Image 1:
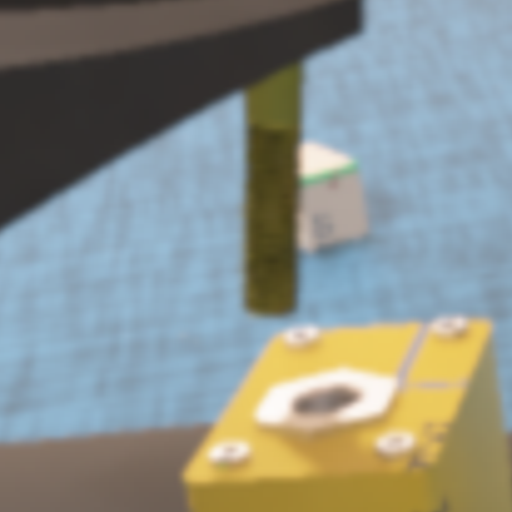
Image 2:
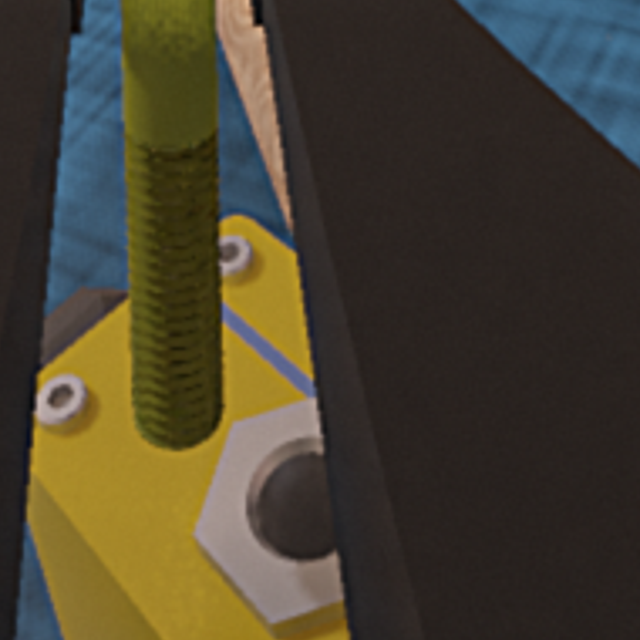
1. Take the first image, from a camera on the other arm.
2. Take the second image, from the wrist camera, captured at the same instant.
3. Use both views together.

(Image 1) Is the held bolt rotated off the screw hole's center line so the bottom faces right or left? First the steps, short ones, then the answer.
Bottom at (270, 307)
30 mm back along its center line: (274, 93)
If it were straight, that would be at (231, 90)
The difference has a component of 41.4 px right
At about 7.76 px/mm, that's 41.4 / 7.76 = 5.3 mm
Its upper end leans asin(5.3 / 30) = 10° that way, so its bottom points left
Answer: left
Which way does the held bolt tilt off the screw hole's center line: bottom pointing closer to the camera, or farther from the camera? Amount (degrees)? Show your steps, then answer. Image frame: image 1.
If it were straight, the held bolt would be seen about 71° from end-on
It's seen about 66° from end-on
Its upper end leans 71 - 66 = 5° closer to the camera, so its bottom points farther from the camera
Answer: farther, 5 deg
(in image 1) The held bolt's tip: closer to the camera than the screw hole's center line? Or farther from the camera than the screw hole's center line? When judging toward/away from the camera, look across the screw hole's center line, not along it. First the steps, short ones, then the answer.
Image 1: bottom at (270, 307), screw hole at (326, 399)
Image 2: bottom at (178, 412), screw hole at (306, 497)
Let g be the gap along the axis, d the offset away from image 1's camera, and s the offset to the right in image 1
s ≈ -5.4 mm
In image 1 it looks 13.4 mm out along the axis: 0.93 g + 0.37 d = 13.4
In image 2 it looks -8.9 mm across the axis (right is positive): -0.73 d + 0.68 s = -8.9
Solving: g = 11.6 mm, d = 7.2 mm
Answer: farther
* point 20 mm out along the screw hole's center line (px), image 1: (302, 258)
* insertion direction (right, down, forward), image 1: [0.14, 0.90, 0.41]
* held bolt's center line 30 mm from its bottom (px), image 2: (170, 84)
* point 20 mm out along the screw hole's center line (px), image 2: (263, 310)
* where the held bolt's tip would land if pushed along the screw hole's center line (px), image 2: (205, 519)
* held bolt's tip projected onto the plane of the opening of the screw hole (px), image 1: (284, 387)
